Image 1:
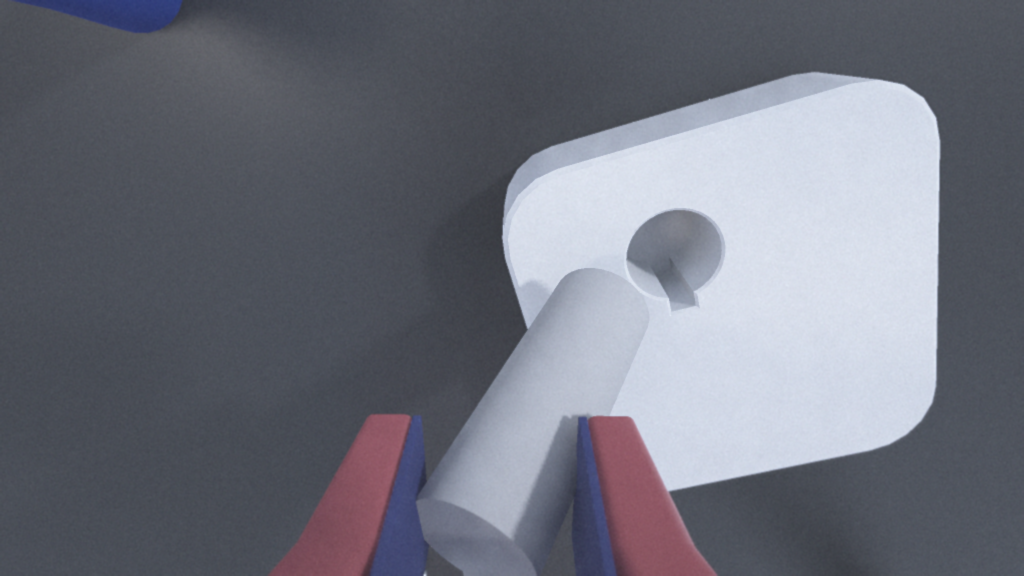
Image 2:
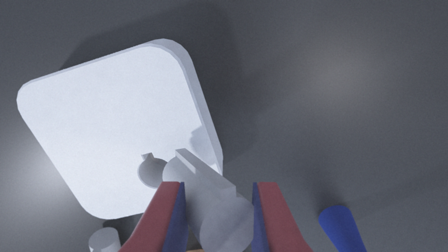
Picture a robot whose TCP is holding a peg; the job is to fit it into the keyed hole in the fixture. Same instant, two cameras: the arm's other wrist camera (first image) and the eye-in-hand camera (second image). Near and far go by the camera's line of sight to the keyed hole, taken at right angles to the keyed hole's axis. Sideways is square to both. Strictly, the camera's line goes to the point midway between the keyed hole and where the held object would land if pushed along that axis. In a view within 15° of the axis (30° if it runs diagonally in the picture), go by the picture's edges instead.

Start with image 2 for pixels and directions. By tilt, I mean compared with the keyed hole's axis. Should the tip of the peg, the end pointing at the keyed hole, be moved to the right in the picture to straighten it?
Yes
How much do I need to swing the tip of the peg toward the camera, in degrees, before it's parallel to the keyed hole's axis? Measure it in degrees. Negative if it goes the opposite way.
24
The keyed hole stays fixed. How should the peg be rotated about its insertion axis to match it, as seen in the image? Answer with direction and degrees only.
counterclockwise 16 degrees
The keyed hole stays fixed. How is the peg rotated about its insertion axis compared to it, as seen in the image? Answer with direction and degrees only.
clockwise 16 degrees
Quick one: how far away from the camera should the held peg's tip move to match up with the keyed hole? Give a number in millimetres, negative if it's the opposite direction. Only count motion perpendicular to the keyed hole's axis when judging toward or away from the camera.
10.1
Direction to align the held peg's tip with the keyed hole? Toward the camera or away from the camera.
away
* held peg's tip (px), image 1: (600,308)
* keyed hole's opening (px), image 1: (674,256)
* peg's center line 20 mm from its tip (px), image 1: (551,399)
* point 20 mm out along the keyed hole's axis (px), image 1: (713,310)
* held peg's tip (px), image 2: (182,173)
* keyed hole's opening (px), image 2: (156,173)
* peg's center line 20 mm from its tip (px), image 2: (199,193)
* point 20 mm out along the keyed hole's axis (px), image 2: (142,206)
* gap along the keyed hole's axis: 8.0 mm
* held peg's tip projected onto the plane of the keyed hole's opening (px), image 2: (185,162)
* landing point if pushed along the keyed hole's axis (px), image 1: (594,287)
